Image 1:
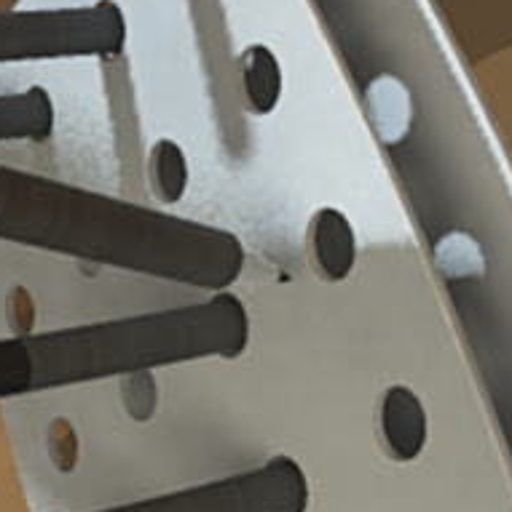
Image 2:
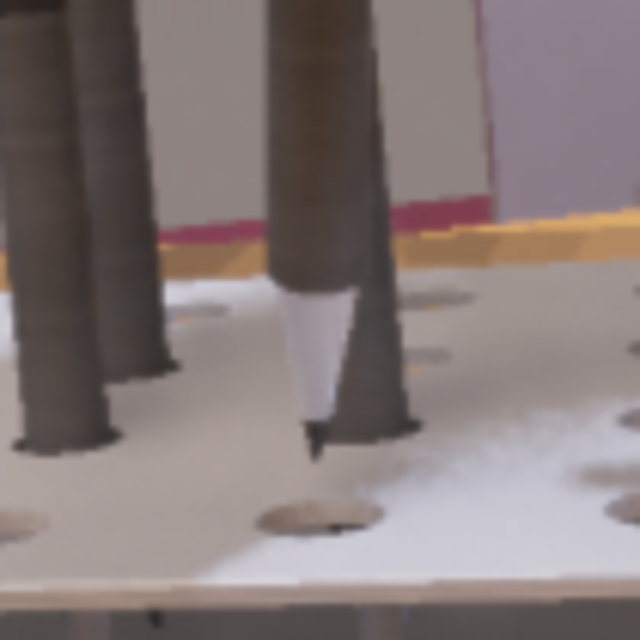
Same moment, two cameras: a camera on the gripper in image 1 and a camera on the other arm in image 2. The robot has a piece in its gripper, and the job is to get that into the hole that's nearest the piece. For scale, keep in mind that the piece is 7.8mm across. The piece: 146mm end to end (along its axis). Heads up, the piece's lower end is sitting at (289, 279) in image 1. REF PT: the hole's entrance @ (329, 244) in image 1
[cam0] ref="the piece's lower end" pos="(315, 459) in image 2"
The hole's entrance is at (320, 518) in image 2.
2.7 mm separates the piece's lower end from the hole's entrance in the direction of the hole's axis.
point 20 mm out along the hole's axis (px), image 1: (222, 264)
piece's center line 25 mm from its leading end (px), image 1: (185, 251)
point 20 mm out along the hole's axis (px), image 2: (296, 260)
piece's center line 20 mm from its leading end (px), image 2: (316, 240)
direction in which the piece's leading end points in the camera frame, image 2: [0.03, 0.91, 0.42]
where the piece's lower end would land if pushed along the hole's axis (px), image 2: (318, 492)
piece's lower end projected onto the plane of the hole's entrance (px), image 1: (302, 276)
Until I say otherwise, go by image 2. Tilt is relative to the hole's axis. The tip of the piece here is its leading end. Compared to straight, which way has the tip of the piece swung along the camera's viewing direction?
Away from the camera
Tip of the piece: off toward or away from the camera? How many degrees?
Away, 21°
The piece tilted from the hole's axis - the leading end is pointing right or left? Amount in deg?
5° left
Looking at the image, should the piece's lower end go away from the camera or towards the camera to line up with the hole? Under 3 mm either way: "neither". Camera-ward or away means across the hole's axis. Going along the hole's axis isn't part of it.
towards
